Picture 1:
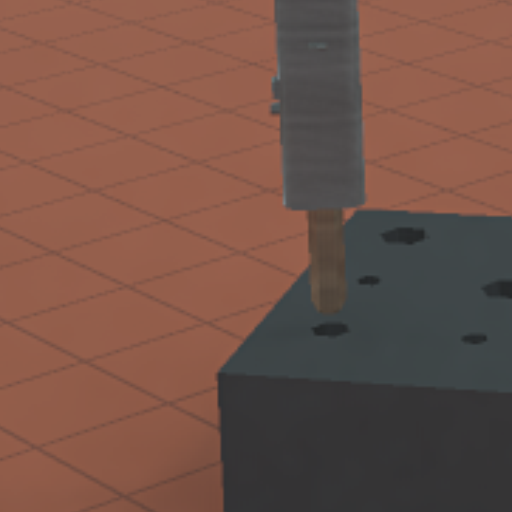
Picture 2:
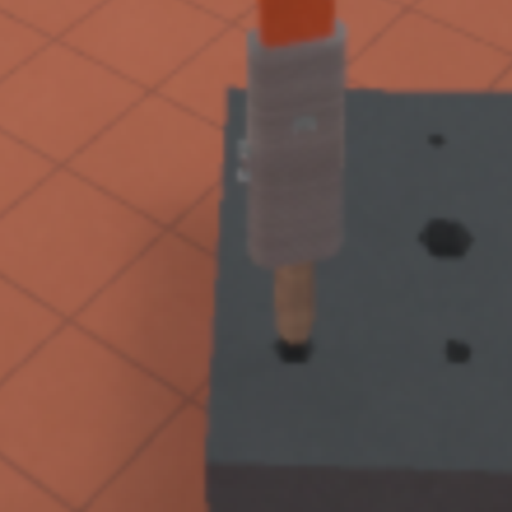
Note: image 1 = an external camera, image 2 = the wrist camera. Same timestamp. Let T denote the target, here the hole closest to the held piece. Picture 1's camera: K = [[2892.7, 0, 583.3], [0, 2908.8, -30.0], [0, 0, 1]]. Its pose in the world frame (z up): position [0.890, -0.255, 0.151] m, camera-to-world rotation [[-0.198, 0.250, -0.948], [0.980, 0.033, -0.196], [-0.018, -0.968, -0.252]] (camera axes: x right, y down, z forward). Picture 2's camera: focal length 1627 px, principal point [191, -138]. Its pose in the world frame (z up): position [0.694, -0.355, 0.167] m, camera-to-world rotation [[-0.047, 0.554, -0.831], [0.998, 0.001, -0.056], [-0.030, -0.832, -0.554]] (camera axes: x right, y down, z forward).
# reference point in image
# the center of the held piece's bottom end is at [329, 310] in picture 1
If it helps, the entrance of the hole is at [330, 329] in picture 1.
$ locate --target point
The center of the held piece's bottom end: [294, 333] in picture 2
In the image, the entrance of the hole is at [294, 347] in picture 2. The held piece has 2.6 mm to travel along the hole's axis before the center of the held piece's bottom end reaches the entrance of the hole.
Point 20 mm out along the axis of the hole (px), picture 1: [324, 173]
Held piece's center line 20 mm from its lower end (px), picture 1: [322, 153]
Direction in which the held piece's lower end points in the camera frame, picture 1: [0.02, 0.97, 0.25]
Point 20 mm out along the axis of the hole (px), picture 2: [295, 221]
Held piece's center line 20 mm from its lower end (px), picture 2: [295, 205]
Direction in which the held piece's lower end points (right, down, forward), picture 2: [0.03, 0.83, 0.55]
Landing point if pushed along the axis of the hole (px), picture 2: [294, 349]
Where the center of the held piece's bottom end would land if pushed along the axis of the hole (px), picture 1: [330, 330]

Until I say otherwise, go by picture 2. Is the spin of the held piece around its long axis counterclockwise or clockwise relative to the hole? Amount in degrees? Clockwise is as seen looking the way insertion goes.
Hard to tell from this view: probably between 2° clockwise and 33° counterclockwise. A closer look or another angle would help.

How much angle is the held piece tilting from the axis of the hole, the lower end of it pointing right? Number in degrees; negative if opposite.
0

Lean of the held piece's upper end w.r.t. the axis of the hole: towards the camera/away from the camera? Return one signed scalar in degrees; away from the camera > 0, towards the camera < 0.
0

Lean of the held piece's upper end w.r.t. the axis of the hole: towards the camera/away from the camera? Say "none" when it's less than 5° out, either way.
none
